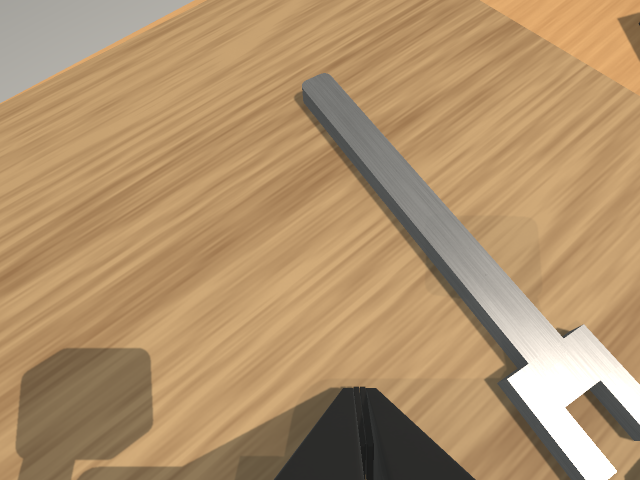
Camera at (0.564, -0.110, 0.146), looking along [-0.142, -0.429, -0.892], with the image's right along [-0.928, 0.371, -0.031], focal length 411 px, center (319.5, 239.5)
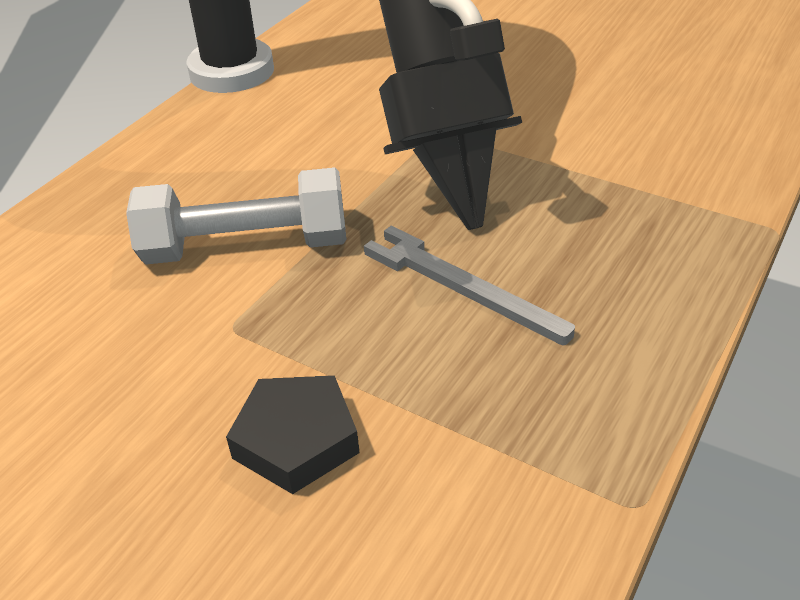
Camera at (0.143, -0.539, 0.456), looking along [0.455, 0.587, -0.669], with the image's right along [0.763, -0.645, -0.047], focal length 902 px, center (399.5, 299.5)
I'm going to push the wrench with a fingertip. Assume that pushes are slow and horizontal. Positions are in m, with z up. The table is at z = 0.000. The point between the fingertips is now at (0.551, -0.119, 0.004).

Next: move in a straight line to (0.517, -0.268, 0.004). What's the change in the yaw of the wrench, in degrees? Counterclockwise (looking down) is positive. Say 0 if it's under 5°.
0
